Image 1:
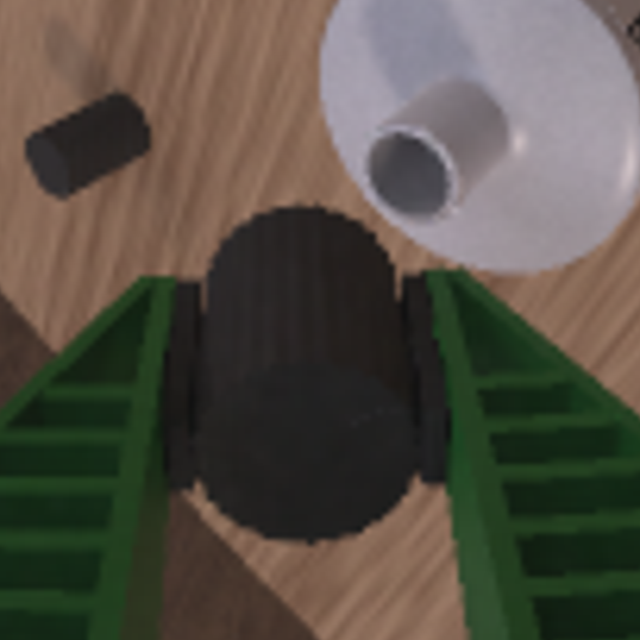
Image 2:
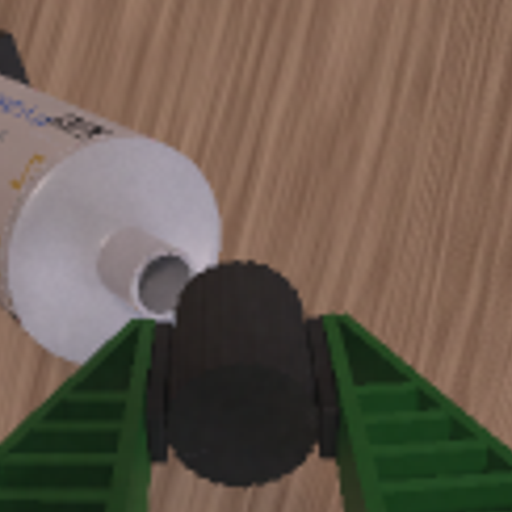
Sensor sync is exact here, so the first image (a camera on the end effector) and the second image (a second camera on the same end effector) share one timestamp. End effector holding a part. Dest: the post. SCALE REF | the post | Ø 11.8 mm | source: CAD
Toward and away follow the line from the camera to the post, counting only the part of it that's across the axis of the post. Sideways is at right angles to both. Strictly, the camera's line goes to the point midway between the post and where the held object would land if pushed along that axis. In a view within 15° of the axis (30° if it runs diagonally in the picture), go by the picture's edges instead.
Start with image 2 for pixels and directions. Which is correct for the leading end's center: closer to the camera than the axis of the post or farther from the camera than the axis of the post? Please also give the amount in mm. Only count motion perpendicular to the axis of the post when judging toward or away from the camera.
Closer, 1 mm
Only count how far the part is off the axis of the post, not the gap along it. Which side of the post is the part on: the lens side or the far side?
the lens side
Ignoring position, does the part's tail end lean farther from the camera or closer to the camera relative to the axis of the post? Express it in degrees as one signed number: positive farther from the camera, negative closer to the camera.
-23
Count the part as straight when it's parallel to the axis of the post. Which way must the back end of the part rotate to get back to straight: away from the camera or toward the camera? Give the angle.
Away from the camera, 23°
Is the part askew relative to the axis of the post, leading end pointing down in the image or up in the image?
Up
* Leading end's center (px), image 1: x=301, y=289
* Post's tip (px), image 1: x=407, y=175
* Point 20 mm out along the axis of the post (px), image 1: x=305, y=269
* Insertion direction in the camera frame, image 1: [0.50, -0.33, 0.80]
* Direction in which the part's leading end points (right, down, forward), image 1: [-0.04, -0.31, 0.95]
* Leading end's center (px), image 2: x=239, y=317
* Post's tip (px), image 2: x=165, y=284
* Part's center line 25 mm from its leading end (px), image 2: x=242, y=421
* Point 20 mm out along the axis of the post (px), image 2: x=236, y=329
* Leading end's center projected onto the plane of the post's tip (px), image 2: x=165, y=272
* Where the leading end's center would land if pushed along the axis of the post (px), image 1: x=406, y=192
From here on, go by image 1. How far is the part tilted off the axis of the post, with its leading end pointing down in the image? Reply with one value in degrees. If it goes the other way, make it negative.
-22
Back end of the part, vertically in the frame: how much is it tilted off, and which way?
22°, down
